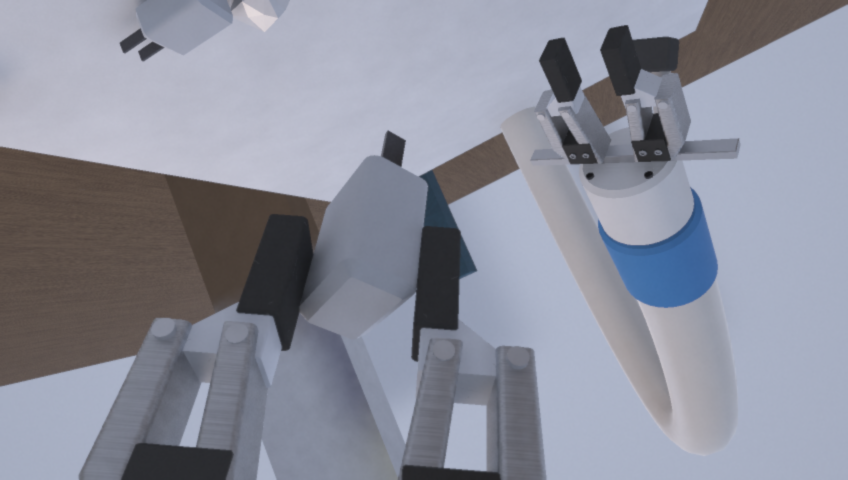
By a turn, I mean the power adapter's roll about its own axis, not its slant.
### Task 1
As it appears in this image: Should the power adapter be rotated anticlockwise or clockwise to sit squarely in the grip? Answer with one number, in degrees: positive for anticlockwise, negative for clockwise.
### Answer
+31

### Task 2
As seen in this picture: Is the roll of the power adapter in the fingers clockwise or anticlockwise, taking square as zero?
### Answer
Clockwise
